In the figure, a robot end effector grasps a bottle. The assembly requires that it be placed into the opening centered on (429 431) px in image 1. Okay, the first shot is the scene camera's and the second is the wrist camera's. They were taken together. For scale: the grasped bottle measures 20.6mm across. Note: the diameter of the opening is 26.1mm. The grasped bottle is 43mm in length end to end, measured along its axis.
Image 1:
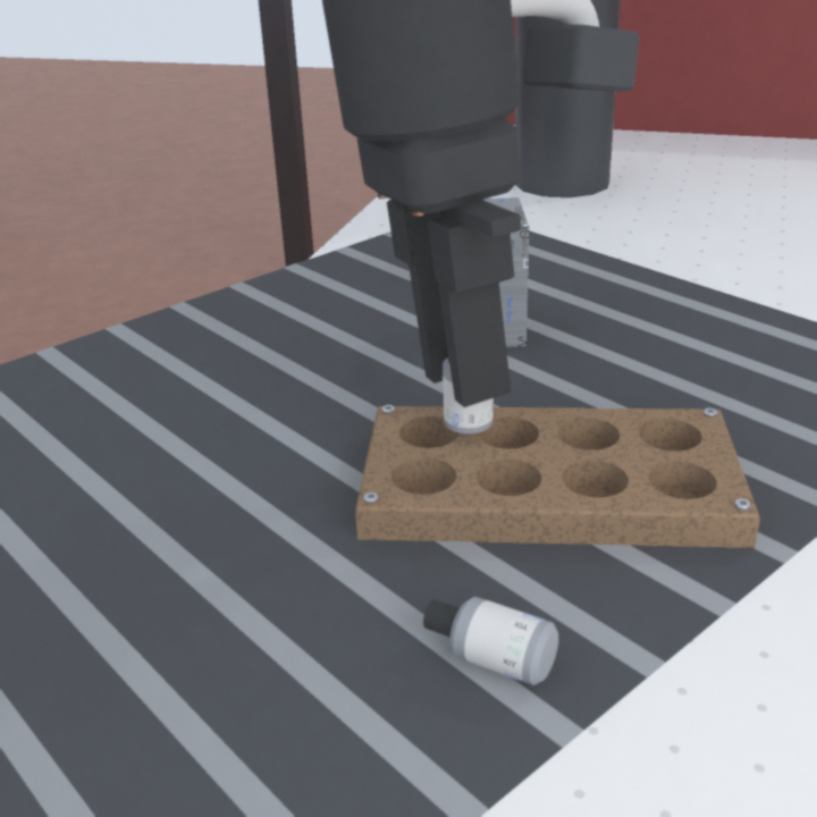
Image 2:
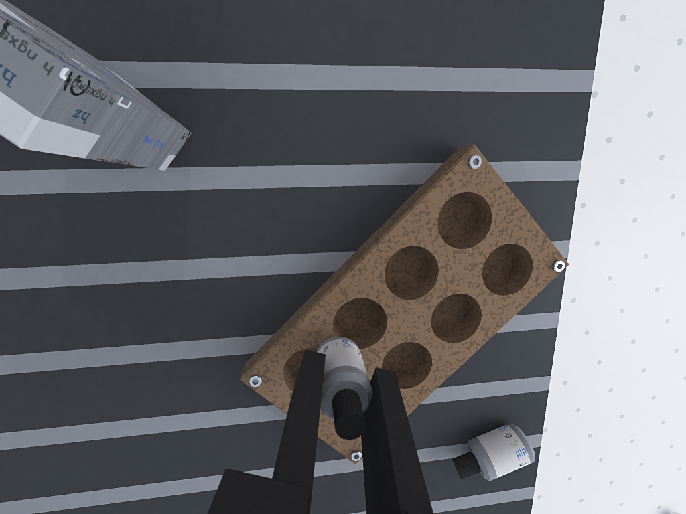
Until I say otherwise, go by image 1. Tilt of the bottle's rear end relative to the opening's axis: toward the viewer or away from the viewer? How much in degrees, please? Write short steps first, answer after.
If it were straight, the bottle would be seen about 59° from end-on
It's seen about 59° from end-on
Its rear end leans 59 - 59 = 0°
=> 0°
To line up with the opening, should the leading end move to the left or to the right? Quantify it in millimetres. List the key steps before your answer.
Leading end at (468, 424), opening at (429, 431)
Gap along the axis ≈ 4.3 mm
Pushed straight in, it lands at (468, 433)
Its miss has a component of 39.0 px to the right
Scale that way ≈ 2.33 px/mm
Offset = 39.0 / 2.33 = 16.7 mm
=> 16.7 mm left
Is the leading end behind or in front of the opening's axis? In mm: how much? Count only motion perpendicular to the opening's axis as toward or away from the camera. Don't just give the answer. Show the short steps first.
Image 1: leading end at (468, 424), opening at (429, 431)
Image 2: leading end at (337, 354), opening at (310, 372)
Let g be the gap along the axis, d the offset away from image 1's camera, and s the offset to the right in image 1
s ≈ 16.7 mm
In image 1 it looks 2.5 mm out along the axis: 0.85 g + 0.52 d - 0.01 s = 2.5
In image 2 it looks -6.9 mm out along the axis: 0.56 g - 0.55 d - 0.63 s = -6.9
Solving: g = 4.4 mm, d = -2.1 mm
=> 2.1 mm in front
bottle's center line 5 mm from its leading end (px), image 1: (468, 414)
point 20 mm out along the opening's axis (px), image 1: (428, 391)
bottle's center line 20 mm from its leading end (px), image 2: (342, 381)
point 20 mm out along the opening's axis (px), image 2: (311, 401)
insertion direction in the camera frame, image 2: [-0.12, -0.21, 0.97]
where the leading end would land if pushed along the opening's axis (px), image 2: (336, 350)
